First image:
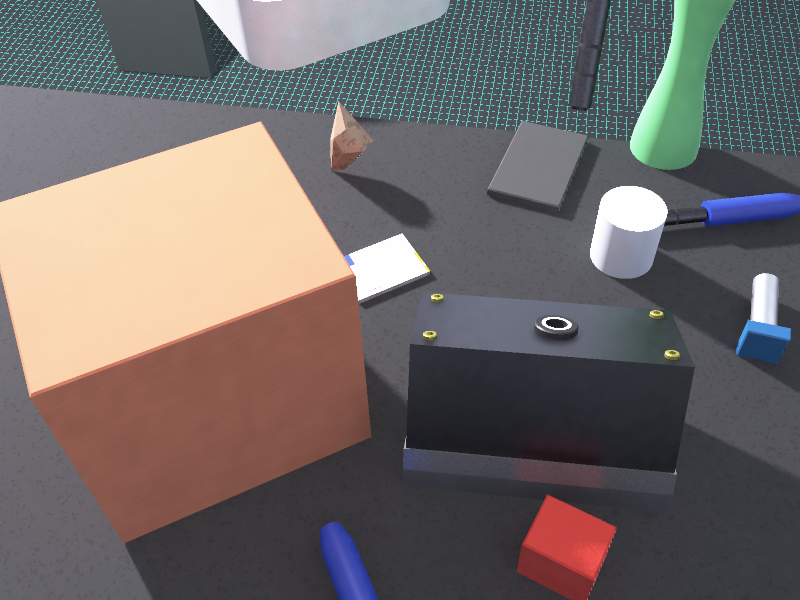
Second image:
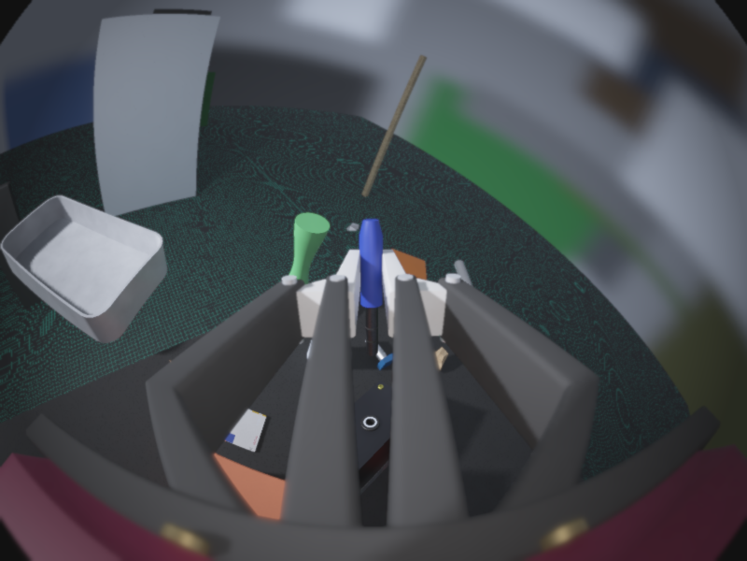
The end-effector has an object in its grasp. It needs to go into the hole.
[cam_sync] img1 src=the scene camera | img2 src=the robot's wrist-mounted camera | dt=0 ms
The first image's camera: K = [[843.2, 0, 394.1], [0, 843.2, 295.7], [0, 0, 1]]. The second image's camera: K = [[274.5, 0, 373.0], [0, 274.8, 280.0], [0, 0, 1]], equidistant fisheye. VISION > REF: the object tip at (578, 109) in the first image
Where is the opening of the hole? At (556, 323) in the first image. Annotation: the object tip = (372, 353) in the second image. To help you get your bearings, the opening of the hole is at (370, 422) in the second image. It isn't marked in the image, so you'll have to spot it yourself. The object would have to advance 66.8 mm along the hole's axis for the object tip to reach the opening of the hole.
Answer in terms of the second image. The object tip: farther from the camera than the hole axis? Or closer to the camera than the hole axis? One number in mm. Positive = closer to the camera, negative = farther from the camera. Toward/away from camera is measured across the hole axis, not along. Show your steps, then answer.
The second image: tip at (372, 353), hole at (370, 422)
The first image: tip at (578, 109), hole at (556, 323)
Let g be the gap along the axis, d the offset away from the second image's camera, and s the offset to the right in the second image
s ≈ 1.4 mm
In the second image it looks 36.5 mm out along the axis: 0.58 g + 0.82 d - 0.01 s = 36.5
In the first image it looks 59.6 mm out along the axis: 0.91 g + 0.29 d - 0.3 s = 59.6
Solving: g = 66.8 mm, d = -2.7 mm
Final answer: 2.7
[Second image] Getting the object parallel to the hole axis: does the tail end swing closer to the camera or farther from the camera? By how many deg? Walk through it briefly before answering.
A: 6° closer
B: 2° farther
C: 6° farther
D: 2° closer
If it were straight, the object would be seen about 49° from end-on
It's seen about 55° from end-on
Its tail end leans 55 - 49 = 6° farther from the camera, so its tip points closer to the camera
Final answer: A
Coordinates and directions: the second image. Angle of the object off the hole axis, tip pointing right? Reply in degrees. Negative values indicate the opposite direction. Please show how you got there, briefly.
Tip at (372, 353)
50 mm back along its center line: (371, 263)
If it were straight, that would be at (372, 267)
The difference has a component of 0.8 px left
At about 2.2 px/mm, that's 0.8 / 2.2 = 0.4 mm
Its tail end leans asin(0.4 / 50) = 0° that way
Final answer: 0
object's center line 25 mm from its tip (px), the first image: (596, 14)
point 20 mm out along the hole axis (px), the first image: (563, 263)
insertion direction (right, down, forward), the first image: [-0.03, 0.92, 0.40]
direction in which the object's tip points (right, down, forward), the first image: [-0.11, 0.93, 0.34]
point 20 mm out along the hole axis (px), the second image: (370, 404)
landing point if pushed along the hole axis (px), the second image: (372, 424)
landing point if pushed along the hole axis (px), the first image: (554, 326)
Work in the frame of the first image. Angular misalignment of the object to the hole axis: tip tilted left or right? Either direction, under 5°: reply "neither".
neither
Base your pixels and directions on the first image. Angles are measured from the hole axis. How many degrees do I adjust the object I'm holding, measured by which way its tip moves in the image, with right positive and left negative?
4°
